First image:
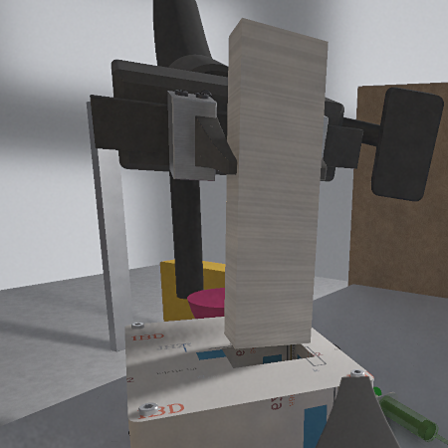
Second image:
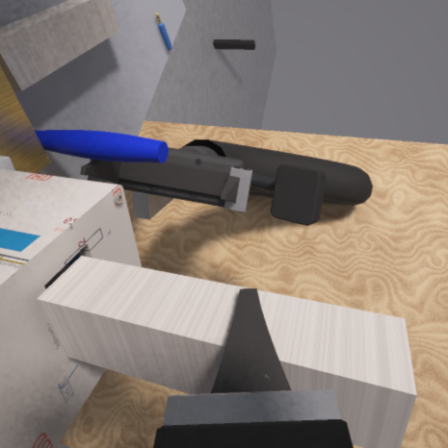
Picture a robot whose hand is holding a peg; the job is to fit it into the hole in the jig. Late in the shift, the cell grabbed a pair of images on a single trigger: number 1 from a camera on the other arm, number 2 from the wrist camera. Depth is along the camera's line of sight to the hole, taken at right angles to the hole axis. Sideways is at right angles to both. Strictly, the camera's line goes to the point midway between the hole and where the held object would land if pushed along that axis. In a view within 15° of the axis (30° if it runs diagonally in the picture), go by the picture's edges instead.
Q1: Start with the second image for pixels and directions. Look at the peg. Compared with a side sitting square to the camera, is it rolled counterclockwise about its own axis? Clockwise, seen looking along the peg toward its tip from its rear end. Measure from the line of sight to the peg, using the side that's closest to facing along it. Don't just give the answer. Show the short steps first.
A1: Across its tip, its midline runs from (52, 329) to (92, 284)
Square to the camera, that would run from (60, 335) to (86, 277)
So it's rolled about 31° clockwise
Answer: No
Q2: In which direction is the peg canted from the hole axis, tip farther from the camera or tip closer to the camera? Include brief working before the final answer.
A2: If it were straight, the peg would be seen about 54° from end-on
It's seen about 51° from end-on
Its rear end leans 54 - 51 = 3° closer to the camera, so its tip points farther from the camera
Answer: Farther
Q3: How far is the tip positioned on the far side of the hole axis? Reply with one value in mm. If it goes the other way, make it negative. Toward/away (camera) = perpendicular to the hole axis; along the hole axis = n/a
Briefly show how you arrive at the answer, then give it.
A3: The second image: tip at (74, 305), hole at (78, 292)
The first image: tip at (267, 338), hole at (267, 352)
Let g be the gap along the axis, d the offset away from the second image's camera, and s the offset downward in the second image
s ≈ 4.7 mm
In the second image it looks 0.2 mm out along the axis: 0.81 g + 0.59 d - 0.01 s = 0.2
In the first image it looks 6.0 mm out along the axis: 0.93 g - 0.27 d + 0.24 s = 6.0
Solving: g = 3.8 mm, d = -4.8 mm
Answer: -4.8
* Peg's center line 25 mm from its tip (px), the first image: (269, 280)
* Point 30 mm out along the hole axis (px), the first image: (267, 282)
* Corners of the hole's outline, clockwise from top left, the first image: (221, 348), (296, 339), (314, 356), (233, 368)
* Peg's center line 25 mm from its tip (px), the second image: (128, 319)
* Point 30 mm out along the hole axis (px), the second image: (143, 307)
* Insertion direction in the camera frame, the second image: [-0.97, -0.10, 0.23]
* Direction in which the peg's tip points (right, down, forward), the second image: [-0.96, -0.07, 0.28]
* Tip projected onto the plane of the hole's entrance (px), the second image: (65, 303)
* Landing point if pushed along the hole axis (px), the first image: (267, 346)
